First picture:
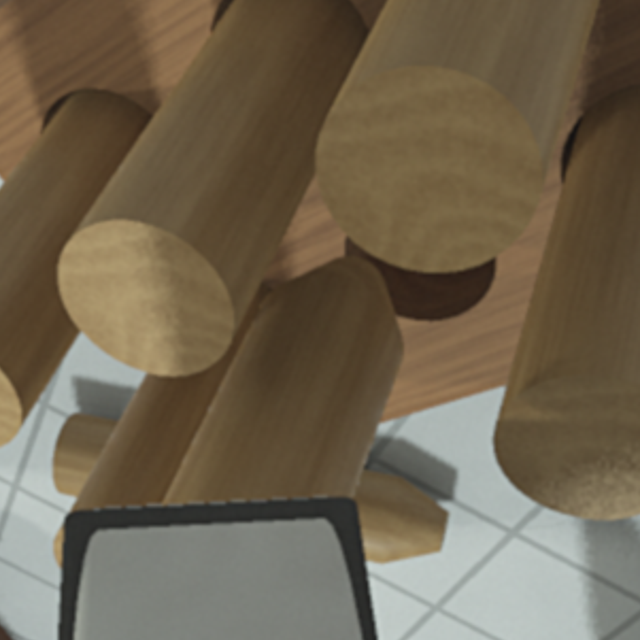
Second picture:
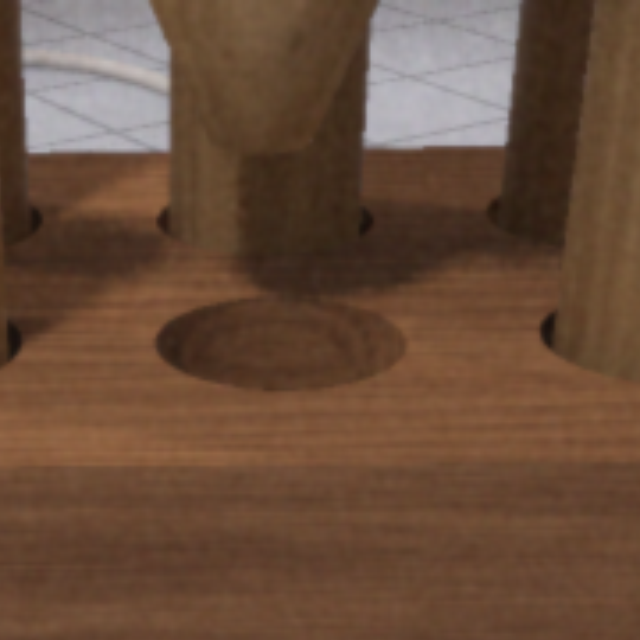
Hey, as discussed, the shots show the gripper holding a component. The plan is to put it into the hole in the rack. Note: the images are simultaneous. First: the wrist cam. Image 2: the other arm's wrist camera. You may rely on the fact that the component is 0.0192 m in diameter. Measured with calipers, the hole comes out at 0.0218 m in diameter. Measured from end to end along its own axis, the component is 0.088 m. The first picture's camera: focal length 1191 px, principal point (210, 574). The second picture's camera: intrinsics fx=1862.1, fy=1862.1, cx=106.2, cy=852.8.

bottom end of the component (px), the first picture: (352, 284)
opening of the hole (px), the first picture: (419, 258)
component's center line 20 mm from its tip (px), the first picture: (309, 383)
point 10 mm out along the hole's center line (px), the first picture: (402, 302)
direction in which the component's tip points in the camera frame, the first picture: [0.33, -0.74, 0.58]
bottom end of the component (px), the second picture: (260, 139)
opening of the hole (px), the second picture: (280, 341)
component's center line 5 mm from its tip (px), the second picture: (261, 77)
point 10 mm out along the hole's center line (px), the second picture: (284, 224)
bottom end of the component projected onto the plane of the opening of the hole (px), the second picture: (255, 309)
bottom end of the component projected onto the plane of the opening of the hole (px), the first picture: (380, 220)
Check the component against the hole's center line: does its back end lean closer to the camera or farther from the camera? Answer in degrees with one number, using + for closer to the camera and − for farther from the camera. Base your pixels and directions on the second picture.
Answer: 0.0
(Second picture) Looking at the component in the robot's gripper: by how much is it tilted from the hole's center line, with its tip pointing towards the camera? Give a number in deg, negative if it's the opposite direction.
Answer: 0.0
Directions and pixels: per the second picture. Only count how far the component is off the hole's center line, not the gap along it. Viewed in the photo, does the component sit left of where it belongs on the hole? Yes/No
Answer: Yes
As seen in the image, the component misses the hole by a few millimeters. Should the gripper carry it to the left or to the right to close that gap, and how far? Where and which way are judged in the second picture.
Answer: To the right, 2 mm
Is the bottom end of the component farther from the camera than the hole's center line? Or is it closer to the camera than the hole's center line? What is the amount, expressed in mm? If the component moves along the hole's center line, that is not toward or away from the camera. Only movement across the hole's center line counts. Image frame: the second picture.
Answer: 8 mm farther
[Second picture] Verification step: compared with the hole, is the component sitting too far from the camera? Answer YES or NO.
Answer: YES
